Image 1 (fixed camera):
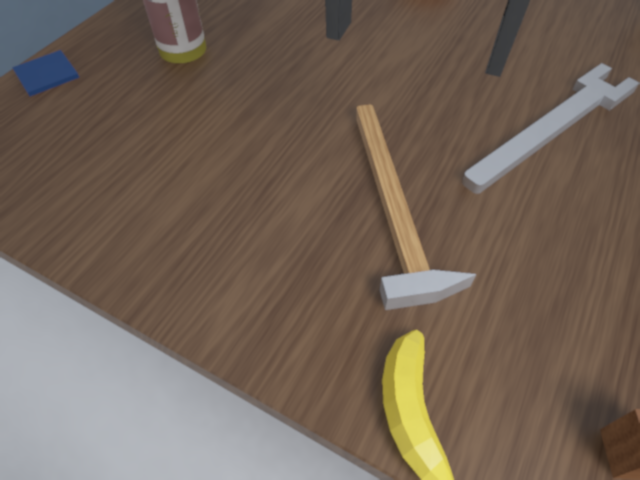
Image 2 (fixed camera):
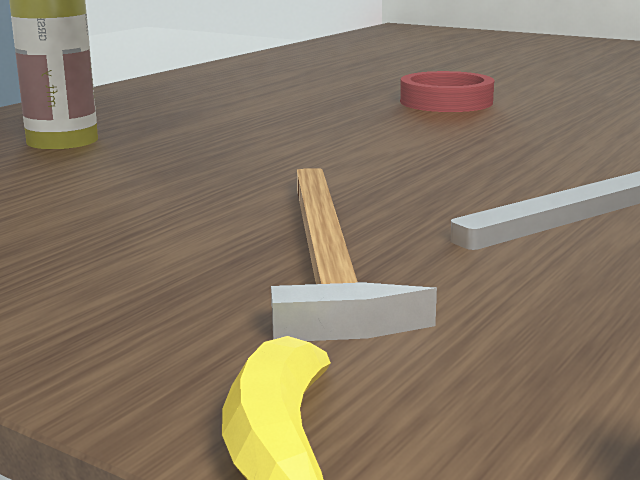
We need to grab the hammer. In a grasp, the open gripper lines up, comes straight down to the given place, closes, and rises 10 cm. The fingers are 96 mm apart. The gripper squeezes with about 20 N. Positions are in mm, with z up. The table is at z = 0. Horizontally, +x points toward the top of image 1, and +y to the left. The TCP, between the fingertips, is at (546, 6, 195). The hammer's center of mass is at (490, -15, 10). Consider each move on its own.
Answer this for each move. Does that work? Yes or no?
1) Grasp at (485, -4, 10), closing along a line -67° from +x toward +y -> Yes
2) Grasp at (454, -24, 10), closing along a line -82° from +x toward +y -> No
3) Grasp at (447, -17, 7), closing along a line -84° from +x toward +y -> No
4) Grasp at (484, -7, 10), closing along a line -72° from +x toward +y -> Yes
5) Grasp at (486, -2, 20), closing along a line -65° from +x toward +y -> No
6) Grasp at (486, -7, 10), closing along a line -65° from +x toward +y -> Yes
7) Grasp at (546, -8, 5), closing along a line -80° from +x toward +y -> Yes
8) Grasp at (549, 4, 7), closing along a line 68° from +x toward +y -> Yes
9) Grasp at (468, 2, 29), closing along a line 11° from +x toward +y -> No
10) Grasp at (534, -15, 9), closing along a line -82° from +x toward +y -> Yes
